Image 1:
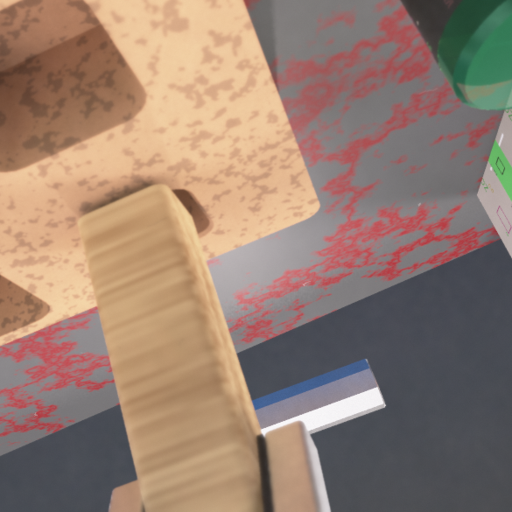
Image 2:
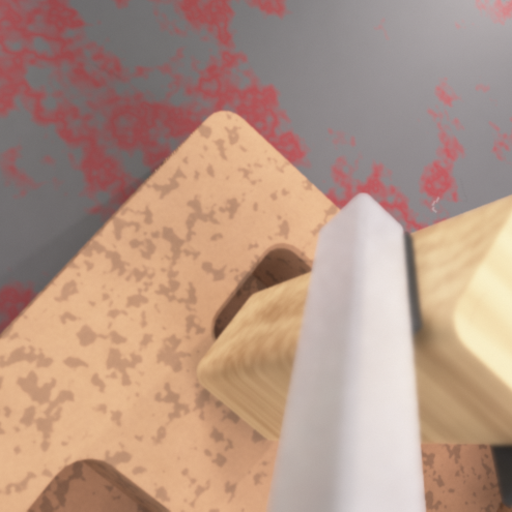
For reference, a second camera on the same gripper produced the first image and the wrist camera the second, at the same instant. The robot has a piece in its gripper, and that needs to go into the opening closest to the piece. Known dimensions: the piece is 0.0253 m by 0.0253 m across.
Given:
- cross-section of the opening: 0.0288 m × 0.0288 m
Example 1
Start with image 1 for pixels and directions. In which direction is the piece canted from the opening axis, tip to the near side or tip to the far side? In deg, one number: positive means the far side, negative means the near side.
0
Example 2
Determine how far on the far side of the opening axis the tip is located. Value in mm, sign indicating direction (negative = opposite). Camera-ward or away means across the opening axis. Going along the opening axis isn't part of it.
-11.0
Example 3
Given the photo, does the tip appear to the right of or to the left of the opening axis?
left
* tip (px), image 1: (137, 221)
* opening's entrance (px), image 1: (153, 229)
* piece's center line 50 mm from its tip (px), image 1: (187, 399)
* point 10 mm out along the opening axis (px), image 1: (162, 259)
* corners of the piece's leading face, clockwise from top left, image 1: (72, 220), (163, 180), (196, 222), (114, 256)
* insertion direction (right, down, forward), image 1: [-0.28, -0.85, 0.45]
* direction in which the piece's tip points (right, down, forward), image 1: [-0.28, -0.85, 0.45]
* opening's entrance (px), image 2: (290, 324)
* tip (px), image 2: (268, 364)
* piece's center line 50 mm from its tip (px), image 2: (379, 344)
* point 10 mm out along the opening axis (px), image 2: (308, 319)
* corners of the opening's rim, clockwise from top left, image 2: (280, 237), (367, 316), (301, 413), (205, 332)
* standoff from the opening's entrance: 2.6 mm
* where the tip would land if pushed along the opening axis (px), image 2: (263, 365)
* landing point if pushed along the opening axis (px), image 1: (135, 213)
